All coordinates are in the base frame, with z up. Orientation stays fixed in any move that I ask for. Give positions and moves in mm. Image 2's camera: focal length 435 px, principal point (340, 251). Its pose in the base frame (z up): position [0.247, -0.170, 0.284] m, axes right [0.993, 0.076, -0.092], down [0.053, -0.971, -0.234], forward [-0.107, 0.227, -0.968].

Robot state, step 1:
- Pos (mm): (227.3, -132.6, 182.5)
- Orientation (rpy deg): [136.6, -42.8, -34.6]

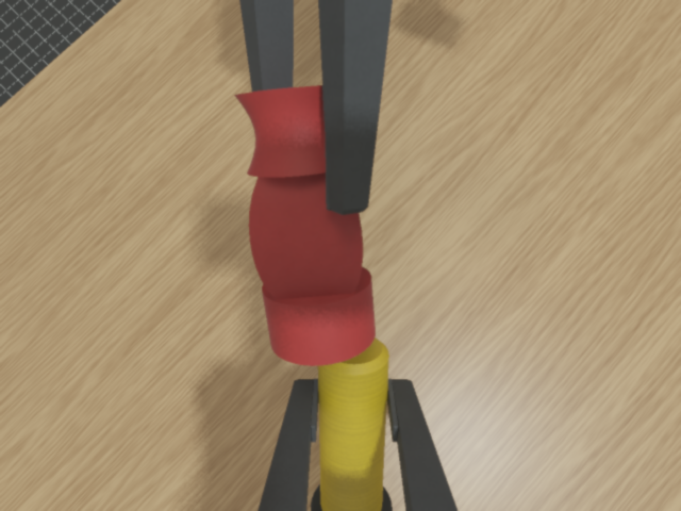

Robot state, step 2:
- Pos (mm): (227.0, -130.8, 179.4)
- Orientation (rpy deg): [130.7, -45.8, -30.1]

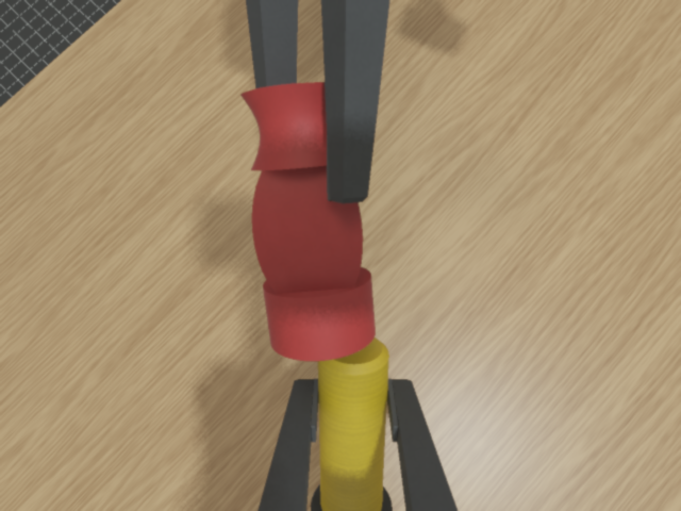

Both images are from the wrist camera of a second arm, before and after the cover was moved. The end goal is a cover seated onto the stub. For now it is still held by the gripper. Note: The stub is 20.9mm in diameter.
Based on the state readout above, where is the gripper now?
(227.0, -130.8, 179.4)
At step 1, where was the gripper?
(227.3, -132.6, 182.5)
